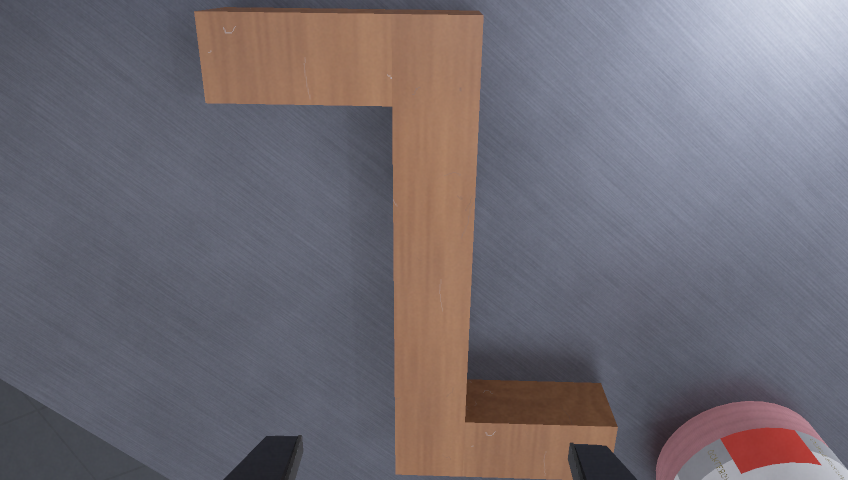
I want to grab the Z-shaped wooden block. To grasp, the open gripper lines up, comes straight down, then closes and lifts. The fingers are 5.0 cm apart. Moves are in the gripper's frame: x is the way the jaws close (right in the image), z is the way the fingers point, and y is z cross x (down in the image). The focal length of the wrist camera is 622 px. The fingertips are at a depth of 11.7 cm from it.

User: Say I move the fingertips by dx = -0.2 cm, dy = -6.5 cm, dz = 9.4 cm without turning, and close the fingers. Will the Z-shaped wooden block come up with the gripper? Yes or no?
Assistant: No

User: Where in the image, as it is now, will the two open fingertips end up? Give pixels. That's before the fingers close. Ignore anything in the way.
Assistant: (348, 39) and (522, 41)

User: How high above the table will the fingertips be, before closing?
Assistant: 0.8 cm
